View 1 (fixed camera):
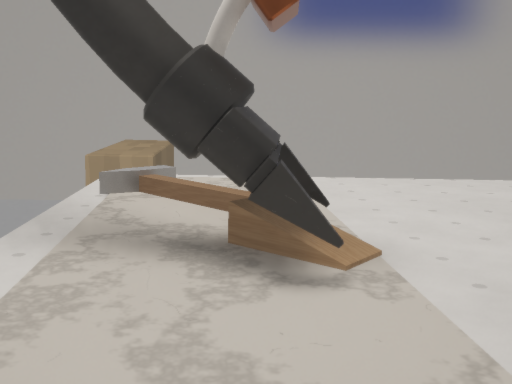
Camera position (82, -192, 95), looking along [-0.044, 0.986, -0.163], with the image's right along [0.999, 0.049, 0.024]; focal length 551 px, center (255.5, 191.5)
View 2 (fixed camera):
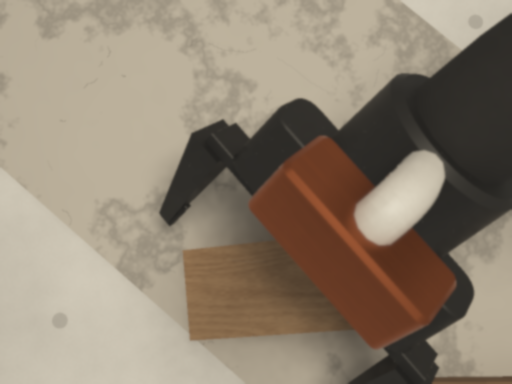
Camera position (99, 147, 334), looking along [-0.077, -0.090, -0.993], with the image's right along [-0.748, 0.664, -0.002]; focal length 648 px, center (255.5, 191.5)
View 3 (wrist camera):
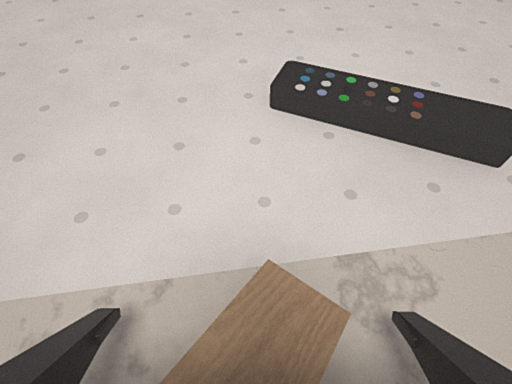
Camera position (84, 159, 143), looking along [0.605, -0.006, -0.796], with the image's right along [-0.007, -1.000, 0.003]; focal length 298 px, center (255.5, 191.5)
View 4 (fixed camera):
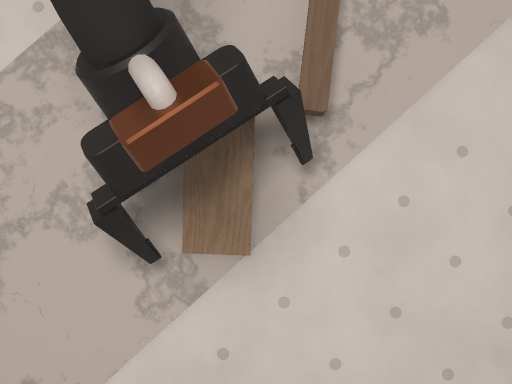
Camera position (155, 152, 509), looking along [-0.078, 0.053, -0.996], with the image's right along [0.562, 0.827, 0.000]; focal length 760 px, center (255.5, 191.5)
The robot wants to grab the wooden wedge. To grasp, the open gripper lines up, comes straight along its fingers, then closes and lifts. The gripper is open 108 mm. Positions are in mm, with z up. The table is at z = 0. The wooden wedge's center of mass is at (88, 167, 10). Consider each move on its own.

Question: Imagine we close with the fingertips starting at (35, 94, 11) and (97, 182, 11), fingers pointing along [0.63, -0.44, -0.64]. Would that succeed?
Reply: No

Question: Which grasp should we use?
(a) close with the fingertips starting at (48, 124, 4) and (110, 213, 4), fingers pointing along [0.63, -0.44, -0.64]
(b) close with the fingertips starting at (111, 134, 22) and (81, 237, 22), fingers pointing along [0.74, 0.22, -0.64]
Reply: (a)

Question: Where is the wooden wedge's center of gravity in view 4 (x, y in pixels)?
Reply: (219, 166)

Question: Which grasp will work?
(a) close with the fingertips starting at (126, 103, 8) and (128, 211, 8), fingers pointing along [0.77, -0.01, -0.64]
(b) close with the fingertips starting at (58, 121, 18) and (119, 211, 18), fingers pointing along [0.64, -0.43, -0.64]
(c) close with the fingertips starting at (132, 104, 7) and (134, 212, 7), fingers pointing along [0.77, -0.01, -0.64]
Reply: (b)

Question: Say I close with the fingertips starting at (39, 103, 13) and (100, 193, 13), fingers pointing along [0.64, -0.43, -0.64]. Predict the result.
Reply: It's held firmly, and lifts cleanly.

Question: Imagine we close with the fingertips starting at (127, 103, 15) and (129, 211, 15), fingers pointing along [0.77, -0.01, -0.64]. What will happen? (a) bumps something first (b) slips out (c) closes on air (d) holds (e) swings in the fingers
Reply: c

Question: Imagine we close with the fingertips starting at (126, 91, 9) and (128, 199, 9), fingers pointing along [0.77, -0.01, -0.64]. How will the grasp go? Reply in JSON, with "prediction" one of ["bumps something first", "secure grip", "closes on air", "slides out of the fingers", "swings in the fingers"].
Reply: {"prediction": "slides out of the fingers"}

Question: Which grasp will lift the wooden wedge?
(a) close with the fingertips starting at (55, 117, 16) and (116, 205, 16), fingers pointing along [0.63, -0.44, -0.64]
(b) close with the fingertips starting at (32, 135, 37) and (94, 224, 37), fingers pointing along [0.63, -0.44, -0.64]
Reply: (a)

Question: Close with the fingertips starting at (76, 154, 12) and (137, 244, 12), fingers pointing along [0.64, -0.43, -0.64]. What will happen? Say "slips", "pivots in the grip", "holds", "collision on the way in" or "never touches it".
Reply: collision on the way in
